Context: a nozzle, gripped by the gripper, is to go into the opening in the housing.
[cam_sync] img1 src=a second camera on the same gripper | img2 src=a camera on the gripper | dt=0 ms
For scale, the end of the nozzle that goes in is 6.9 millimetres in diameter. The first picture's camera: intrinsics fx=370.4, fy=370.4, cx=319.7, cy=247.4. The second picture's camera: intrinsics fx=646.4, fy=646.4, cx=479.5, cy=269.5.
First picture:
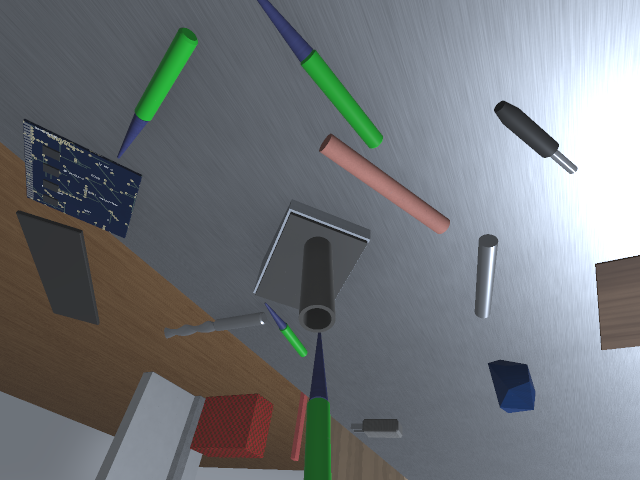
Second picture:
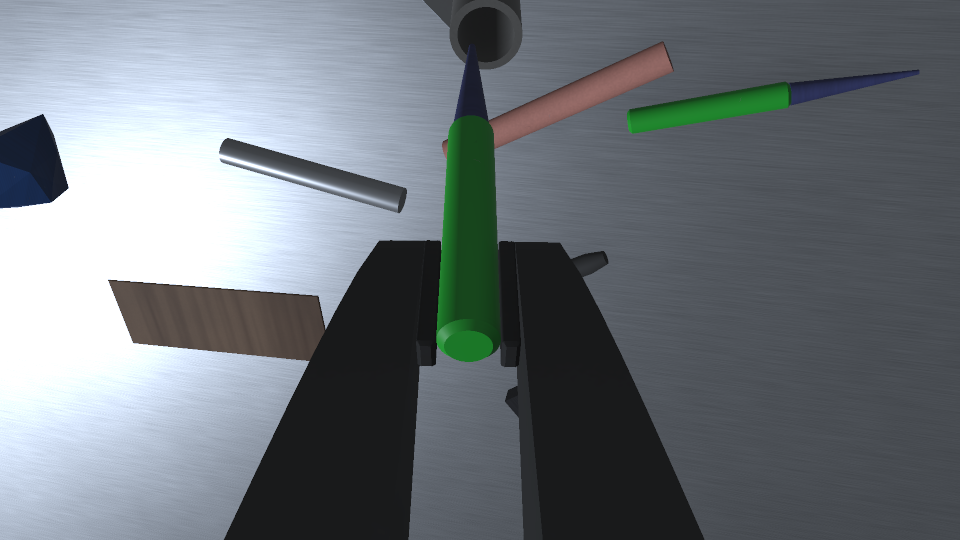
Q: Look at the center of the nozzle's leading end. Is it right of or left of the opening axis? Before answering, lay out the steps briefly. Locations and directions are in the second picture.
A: Tip at (472, 46), opening at (485, 35)
Gap along the axis ≈ 6.0 mm
Pushed straight in, it lands at (472, 34)
Its miss has a component of 13.1 px left
Scale that way ≈ 4.47 px/mm
Offset = 13.1 / 4.47 = 2.9 mm
Answer: Left

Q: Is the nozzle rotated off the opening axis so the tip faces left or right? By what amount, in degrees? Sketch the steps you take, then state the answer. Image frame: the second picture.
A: Tip at (472, 46)
50 mm back along its center line: (470, 184)
If it were straight, that would be at (465, 184)
The difference has a component of 5.5 px right
At about 6.2 px/mm, that's 5.5 / 6.2 = 0.9 mm
Its back end leans asin(0.9 / 50) = 1° that way, so its tip points left
Answer: Left, 1 degree
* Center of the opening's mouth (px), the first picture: (317, 319)
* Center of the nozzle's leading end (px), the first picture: (319, 333)
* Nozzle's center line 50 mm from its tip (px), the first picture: (318, 445)
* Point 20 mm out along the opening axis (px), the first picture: (316, 353)
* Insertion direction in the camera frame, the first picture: [0.00, -0.53, 0.85]
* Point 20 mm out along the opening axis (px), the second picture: (485, 78)
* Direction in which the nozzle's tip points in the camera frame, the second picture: [0.00, -0.69, 0.72]
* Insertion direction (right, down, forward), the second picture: [0.01, -0.69, 0.72]
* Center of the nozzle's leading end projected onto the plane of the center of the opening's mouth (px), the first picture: (319, 323)
